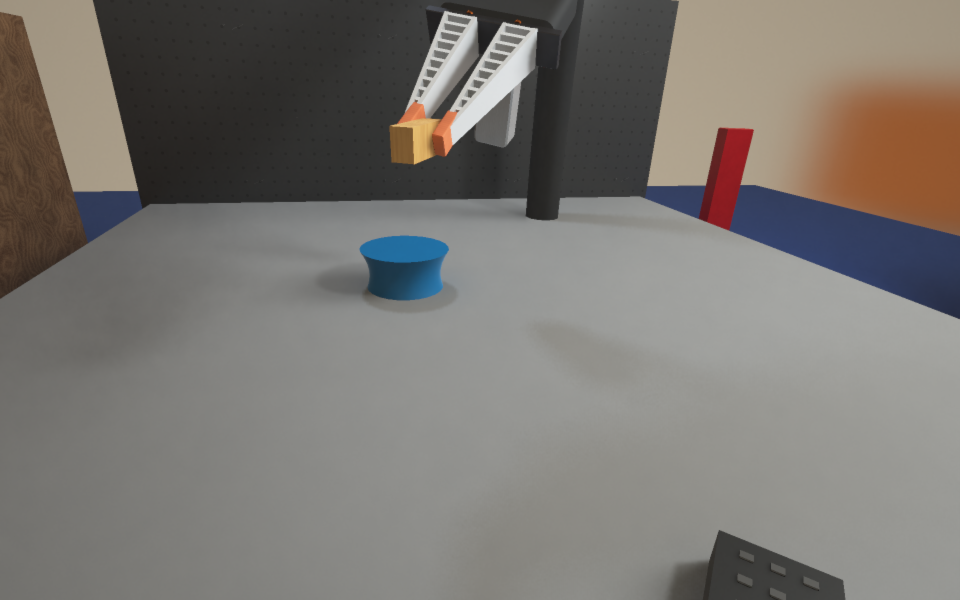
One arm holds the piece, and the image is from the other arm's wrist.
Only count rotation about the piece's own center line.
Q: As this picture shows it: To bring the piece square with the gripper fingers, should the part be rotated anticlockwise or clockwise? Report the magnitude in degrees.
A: 9° clockwise
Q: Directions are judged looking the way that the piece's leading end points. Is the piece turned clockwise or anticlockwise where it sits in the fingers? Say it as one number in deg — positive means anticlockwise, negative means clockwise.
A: -9
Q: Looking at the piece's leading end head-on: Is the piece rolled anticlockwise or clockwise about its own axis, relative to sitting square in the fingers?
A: Anticlockwise
